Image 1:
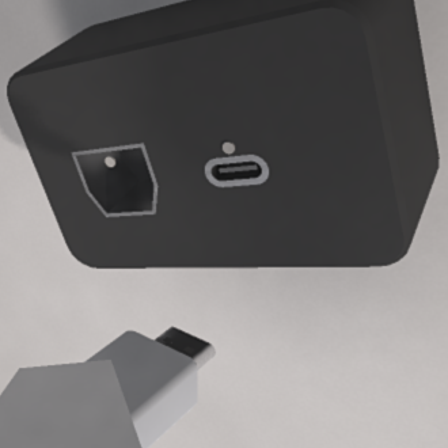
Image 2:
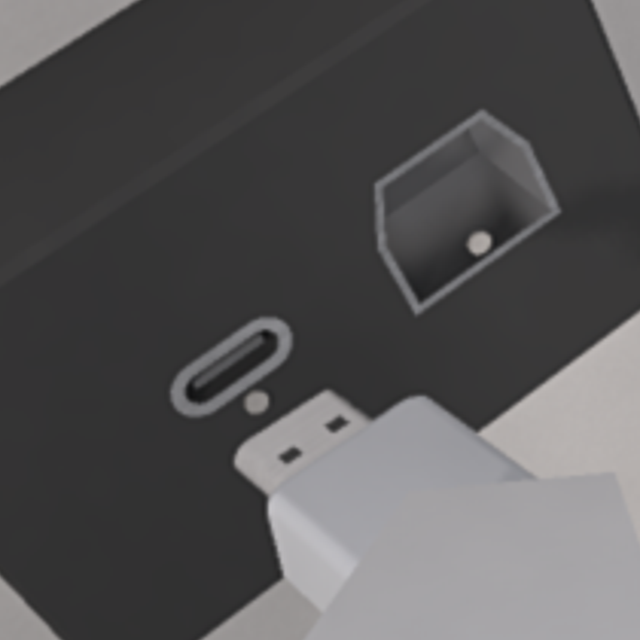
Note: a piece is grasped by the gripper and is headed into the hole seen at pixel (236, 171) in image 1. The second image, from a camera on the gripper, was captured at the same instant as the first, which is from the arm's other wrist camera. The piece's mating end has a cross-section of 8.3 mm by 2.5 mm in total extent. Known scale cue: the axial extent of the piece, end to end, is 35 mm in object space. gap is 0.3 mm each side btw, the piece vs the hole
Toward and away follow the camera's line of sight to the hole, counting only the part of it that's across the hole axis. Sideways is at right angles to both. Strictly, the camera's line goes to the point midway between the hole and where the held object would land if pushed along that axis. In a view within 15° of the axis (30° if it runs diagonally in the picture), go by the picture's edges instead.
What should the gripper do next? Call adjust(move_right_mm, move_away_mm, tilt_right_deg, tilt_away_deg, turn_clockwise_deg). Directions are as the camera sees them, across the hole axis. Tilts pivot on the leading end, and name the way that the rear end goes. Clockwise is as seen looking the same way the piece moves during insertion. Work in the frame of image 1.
adjust(-9.5, -10.0, 13, -2, -15)
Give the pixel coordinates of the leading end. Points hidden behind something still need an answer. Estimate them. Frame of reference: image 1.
(192, 340)
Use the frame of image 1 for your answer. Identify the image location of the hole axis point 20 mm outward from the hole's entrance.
(186, 234)
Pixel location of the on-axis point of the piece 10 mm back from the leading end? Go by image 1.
(149, 376)
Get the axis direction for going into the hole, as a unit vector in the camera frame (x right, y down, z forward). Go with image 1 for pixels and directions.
[0.51, -0.51, 0.69]
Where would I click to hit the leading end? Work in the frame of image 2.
(286, 428)
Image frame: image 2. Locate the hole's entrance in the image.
(232, 366)
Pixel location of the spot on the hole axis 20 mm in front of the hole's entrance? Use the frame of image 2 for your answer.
(330, 500)
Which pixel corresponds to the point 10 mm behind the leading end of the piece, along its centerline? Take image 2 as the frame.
(382, 507)
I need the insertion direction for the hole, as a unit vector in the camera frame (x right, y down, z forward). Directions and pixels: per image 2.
[-0.51, -0.40, 0.76]
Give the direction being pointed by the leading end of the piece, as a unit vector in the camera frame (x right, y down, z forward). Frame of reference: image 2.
[-0.69, -0.38, 0.62]
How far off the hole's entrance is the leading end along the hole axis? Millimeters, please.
26.9 mm
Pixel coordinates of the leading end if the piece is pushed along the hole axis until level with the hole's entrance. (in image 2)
(152, 248)
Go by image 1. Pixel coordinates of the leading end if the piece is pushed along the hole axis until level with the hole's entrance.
(255, 243)
